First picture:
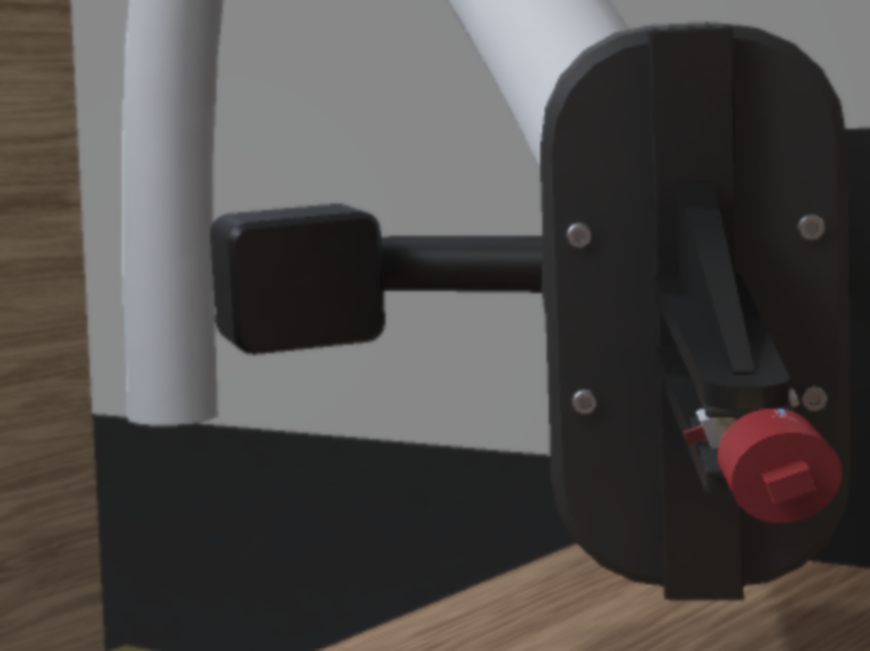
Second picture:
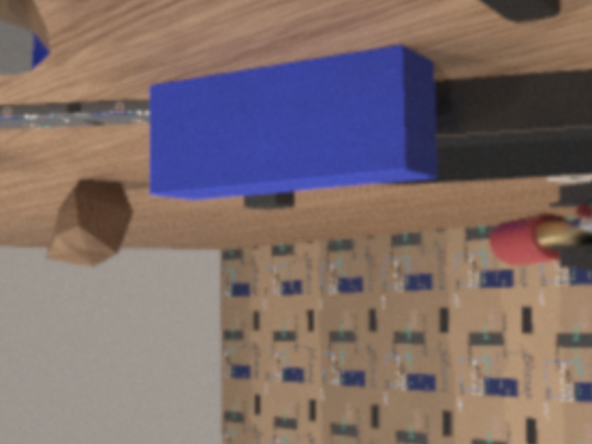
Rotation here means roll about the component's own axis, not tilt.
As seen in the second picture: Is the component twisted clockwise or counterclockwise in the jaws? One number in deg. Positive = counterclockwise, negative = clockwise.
-20

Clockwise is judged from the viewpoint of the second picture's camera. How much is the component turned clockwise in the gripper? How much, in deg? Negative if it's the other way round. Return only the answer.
+20
